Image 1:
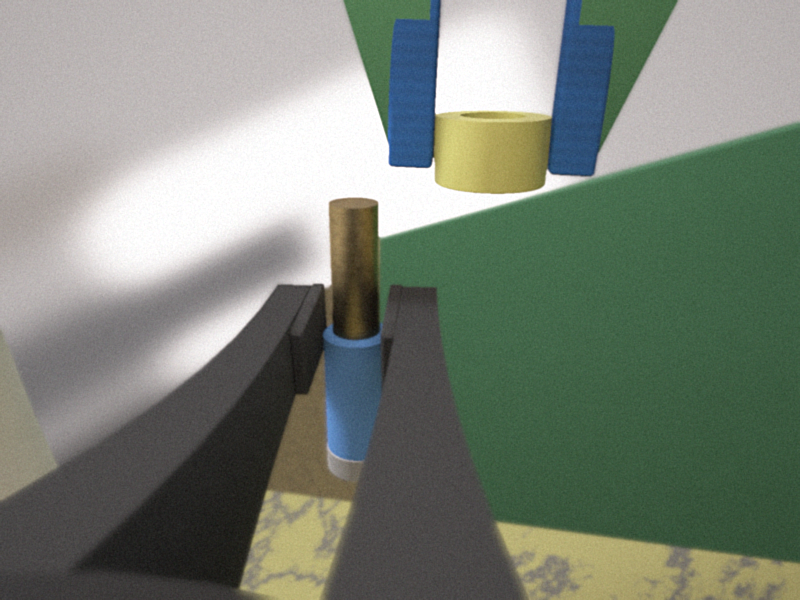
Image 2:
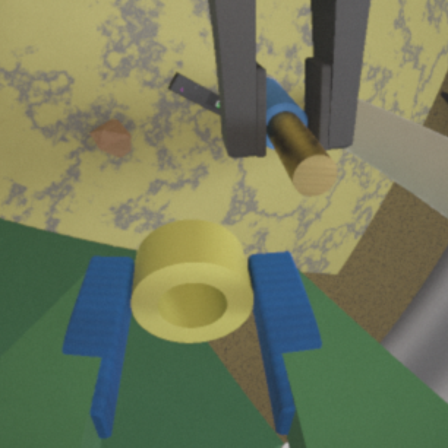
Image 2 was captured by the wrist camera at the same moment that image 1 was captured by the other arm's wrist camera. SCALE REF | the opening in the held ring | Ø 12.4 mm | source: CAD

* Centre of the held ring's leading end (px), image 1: x=489, y=182
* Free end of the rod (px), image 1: x=353, y=202
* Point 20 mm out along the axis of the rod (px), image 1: x=350, y=79
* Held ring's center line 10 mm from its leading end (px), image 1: x=492, y=130
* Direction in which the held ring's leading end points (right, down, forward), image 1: [0.00, 0.93, 0.37]
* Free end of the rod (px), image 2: x=315, y=176
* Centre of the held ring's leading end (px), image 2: x=190, y=261
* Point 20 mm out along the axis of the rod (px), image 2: x=355, y=240
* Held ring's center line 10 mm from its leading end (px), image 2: x=192, y=296
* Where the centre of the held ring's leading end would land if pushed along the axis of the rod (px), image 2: x=190, y=261
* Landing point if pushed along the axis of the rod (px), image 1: x=488, y=183

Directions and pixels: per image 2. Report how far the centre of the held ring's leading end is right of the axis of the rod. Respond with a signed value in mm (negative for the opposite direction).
-27.9

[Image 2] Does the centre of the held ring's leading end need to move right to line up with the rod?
Yes

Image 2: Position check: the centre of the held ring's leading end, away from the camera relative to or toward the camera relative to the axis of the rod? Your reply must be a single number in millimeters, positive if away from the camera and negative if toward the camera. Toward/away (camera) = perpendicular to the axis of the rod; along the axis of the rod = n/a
11.2

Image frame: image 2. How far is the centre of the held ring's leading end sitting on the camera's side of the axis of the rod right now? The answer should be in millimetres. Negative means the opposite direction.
-11.2
